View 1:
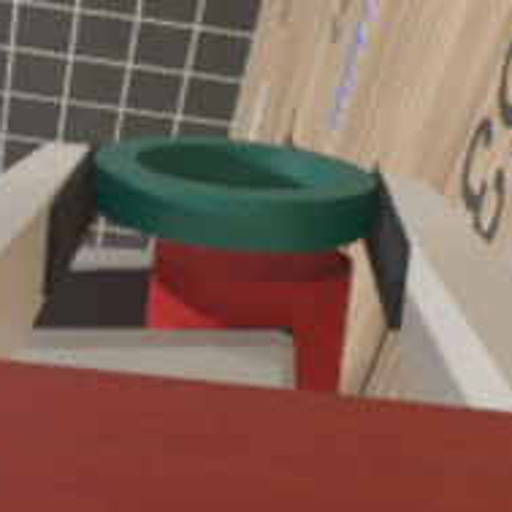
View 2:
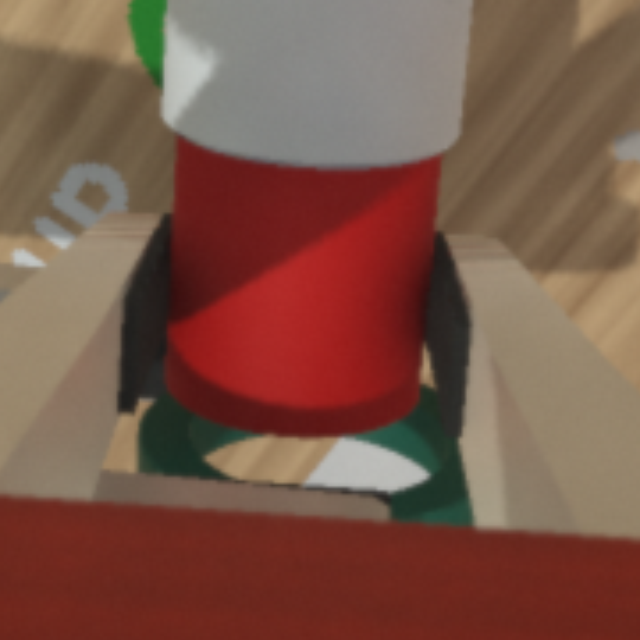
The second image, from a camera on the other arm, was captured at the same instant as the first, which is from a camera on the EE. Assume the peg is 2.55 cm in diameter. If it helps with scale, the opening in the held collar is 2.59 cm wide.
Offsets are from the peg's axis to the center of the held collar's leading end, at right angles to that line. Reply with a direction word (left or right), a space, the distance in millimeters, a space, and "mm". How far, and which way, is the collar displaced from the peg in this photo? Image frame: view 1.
left 3 mm
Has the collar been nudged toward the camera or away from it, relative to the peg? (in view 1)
Away from it
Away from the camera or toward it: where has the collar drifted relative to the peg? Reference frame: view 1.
Away from it
